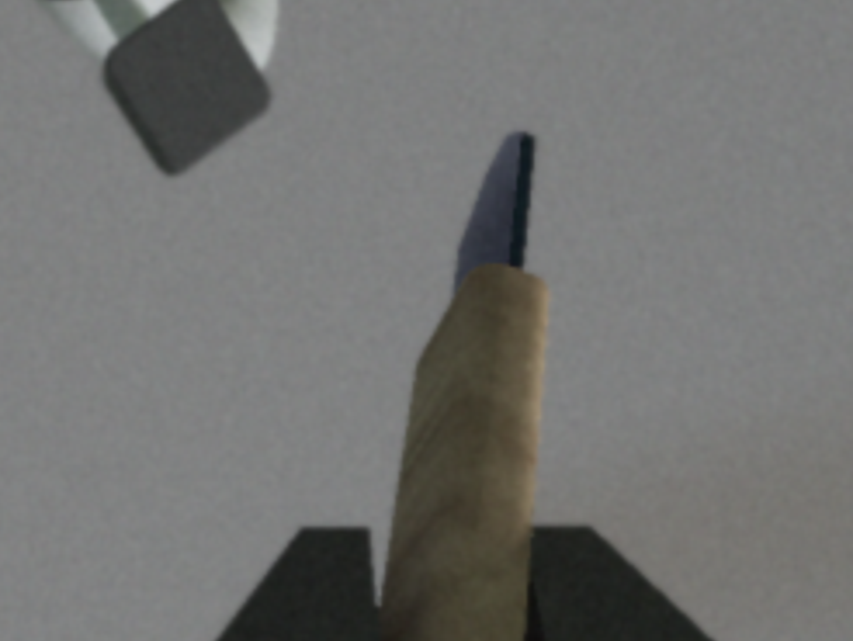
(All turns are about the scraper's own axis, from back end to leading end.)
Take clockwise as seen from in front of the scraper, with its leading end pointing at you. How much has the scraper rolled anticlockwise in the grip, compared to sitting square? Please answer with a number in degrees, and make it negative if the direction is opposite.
15

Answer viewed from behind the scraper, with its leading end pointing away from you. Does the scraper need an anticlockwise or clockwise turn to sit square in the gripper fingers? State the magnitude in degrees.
15° anticlockwise
